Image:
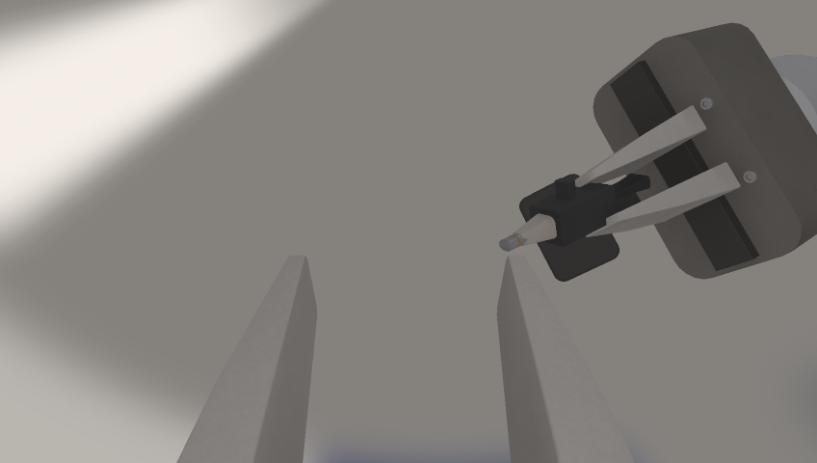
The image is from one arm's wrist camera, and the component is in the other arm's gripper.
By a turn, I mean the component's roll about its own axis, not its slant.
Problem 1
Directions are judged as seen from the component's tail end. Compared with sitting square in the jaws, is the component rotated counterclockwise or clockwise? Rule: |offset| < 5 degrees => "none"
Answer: counterclockwise

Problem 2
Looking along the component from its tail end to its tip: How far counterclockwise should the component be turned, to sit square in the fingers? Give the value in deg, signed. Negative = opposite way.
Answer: -32
